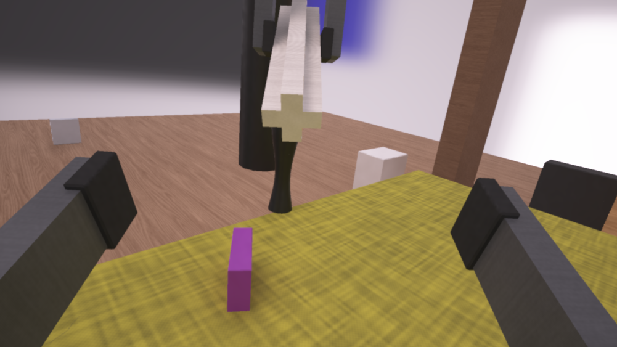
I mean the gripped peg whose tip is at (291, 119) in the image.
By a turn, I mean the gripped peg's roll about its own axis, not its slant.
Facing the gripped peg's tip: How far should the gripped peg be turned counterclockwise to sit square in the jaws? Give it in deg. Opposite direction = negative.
-4.0
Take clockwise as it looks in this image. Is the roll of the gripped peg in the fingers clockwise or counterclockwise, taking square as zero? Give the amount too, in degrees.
counterclockwise, 4.0°
